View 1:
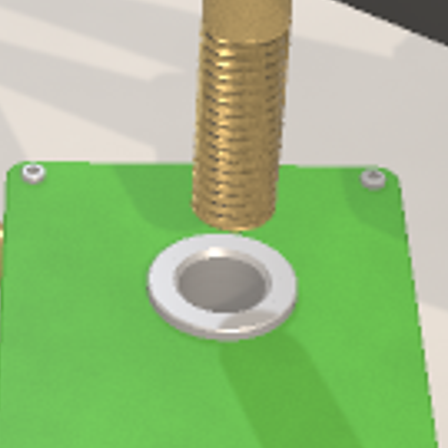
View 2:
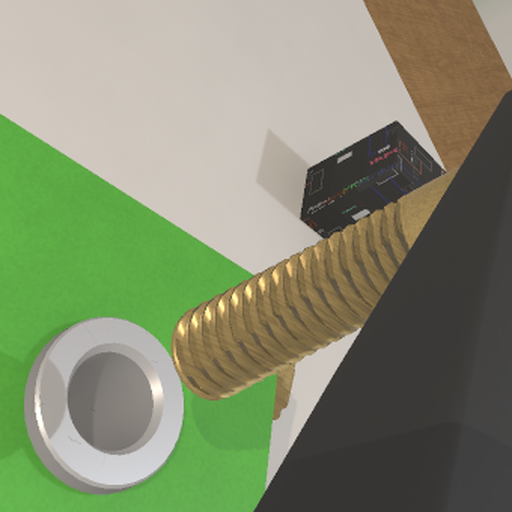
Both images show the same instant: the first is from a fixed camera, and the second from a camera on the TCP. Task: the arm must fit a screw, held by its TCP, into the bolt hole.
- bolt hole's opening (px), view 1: (222, 280)
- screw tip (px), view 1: (233, 206)
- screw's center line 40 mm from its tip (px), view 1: (245, 31)
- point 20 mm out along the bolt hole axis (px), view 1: (227, 199)
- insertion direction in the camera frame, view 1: [0.01, 0.78, 0.62]
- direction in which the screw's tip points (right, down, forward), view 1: [0.01, 0.78, 0.62]
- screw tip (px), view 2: (206, 354)
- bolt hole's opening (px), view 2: (118, 396)
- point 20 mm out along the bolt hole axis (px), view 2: (216, 345)
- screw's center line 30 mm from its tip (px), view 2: (360, 273)
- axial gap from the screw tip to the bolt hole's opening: 19 mm
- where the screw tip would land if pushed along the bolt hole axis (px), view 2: (115, 402)
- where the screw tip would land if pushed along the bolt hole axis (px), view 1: (228, 281)
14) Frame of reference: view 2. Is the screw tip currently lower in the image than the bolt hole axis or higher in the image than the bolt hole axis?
lower
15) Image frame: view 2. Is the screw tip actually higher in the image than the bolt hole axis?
no
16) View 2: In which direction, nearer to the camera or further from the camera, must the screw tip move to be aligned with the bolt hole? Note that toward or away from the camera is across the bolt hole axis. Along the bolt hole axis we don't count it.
further
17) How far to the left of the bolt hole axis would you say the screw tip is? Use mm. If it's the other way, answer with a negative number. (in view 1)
-1
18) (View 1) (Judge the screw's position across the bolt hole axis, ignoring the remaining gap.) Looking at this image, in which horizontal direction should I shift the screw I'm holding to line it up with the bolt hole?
To the left.
